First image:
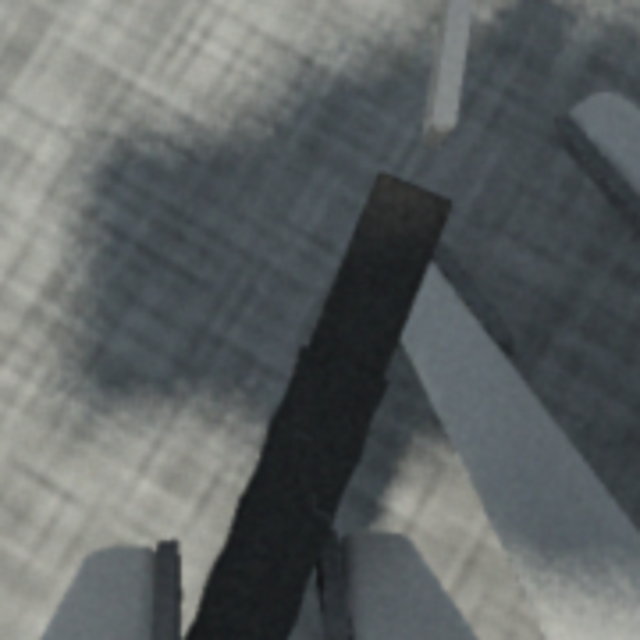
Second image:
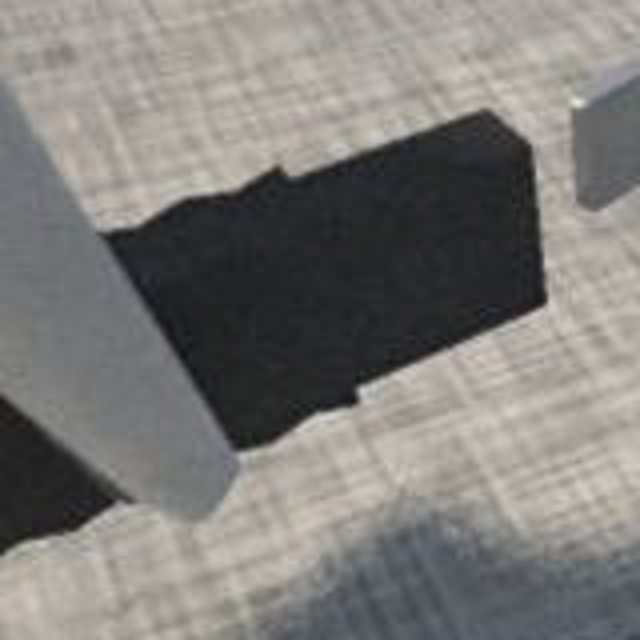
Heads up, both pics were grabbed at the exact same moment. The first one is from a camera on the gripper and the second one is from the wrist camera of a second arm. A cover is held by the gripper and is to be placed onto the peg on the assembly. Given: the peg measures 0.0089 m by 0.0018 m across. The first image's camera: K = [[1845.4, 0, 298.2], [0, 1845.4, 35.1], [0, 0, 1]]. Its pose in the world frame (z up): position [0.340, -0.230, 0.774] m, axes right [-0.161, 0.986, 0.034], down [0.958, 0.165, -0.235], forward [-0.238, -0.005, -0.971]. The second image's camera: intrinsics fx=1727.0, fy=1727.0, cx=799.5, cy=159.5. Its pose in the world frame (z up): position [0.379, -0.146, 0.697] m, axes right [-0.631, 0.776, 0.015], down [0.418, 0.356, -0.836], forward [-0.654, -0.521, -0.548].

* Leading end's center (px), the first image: [409, 197]
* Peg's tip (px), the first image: [436, 141]
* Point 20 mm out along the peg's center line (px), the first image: [398, 399]
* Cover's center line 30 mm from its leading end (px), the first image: [262, 565]
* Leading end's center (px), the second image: [519, 207]
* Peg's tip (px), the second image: [577, 157]
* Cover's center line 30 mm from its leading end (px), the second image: [67, 387]
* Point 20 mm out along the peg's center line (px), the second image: [338, 296]
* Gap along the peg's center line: 4 mm
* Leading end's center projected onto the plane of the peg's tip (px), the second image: [566, 179]
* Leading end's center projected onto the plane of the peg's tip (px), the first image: [417, 143]

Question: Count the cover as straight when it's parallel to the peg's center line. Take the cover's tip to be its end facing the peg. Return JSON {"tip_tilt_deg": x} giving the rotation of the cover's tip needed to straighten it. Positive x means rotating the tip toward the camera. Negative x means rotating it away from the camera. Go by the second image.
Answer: {"tip_tilt_deg": -10}

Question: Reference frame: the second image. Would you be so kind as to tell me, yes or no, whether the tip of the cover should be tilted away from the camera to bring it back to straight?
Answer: Yes

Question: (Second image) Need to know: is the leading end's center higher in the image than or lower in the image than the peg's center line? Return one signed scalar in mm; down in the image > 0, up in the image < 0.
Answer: 1

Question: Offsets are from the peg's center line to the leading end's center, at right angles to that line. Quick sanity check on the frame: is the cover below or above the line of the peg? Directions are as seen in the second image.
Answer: Below

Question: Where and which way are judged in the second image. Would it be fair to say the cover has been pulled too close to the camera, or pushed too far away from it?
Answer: pushed

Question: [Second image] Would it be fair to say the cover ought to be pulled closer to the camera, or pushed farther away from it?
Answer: pulled

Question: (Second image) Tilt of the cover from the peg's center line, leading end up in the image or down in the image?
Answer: Down

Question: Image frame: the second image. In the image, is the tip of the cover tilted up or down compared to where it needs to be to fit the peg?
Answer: down

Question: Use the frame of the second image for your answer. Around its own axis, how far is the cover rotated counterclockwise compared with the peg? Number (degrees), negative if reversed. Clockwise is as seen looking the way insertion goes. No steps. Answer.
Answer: 0

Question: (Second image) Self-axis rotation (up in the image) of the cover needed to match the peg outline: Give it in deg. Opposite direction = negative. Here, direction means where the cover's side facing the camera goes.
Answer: 0
